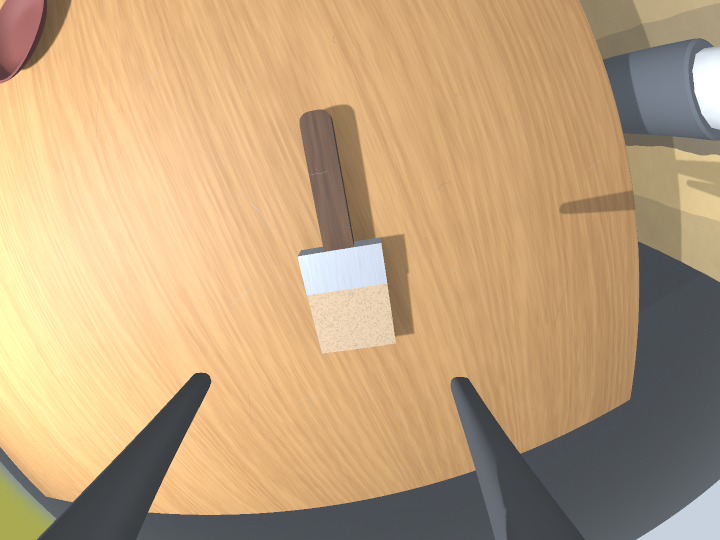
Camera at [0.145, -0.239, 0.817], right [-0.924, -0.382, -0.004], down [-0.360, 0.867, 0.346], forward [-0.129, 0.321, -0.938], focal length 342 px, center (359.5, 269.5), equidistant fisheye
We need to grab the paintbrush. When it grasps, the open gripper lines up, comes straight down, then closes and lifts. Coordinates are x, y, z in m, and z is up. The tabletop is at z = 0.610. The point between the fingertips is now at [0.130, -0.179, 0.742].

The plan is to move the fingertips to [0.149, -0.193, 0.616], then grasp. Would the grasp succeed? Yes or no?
Yes

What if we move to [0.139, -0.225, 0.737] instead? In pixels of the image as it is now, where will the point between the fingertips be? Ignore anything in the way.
[357, 215]

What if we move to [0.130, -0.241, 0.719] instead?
[410, 165]

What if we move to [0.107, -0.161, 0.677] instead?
[371, 340]

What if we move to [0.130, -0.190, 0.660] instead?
[350, 257]

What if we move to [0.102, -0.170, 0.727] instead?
[398, 398]

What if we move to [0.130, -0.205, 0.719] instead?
[362, 276]

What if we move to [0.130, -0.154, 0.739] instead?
[302, 430]

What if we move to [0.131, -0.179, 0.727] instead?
[326, 352]
